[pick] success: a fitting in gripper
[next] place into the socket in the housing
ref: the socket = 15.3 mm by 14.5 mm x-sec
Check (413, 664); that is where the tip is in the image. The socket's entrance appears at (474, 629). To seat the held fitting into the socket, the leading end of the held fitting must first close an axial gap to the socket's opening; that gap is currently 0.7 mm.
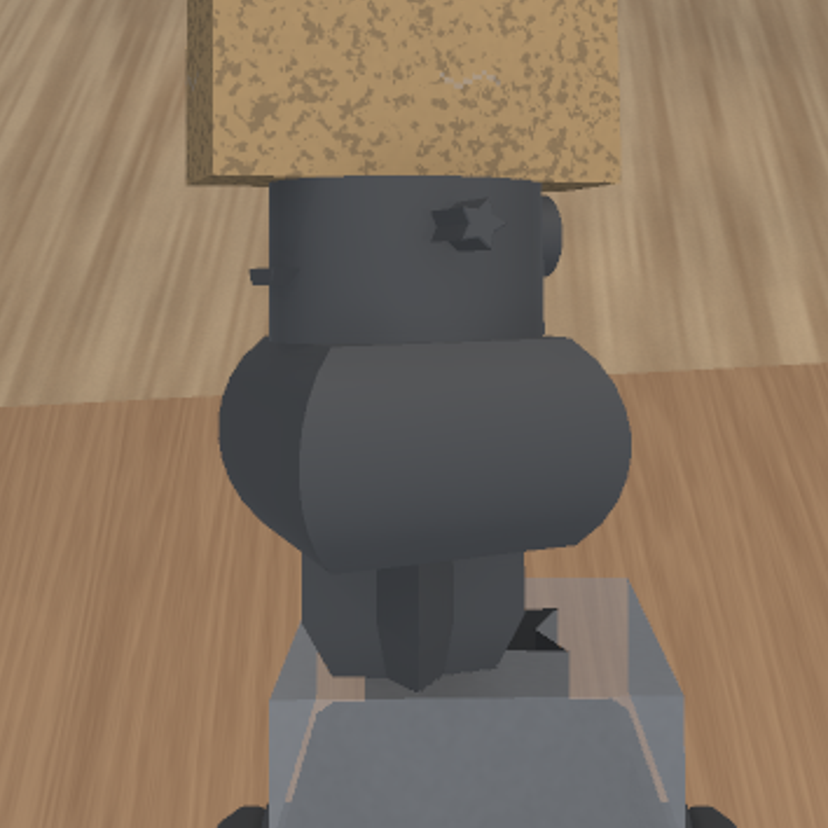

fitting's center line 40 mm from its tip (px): (407, 61)
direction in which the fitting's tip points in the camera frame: [0.01, 1.00, -0.08]
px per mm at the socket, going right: 13.7
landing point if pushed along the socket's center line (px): (413, 674)
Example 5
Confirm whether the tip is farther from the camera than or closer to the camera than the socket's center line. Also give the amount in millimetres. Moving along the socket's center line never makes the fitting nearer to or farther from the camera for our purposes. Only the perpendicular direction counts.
closer, 8.5 mm
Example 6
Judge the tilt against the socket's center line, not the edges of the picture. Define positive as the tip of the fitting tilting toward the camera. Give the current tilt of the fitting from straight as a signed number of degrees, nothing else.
2
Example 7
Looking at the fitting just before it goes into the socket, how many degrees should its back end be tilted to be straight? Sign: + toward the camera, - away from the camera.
+2°
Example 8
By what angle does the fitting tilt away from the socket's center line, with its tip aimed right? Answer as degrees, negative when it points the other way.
0
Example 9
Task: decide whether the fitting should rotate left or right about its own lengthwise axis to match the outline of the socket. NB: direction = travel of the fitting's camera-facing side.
left
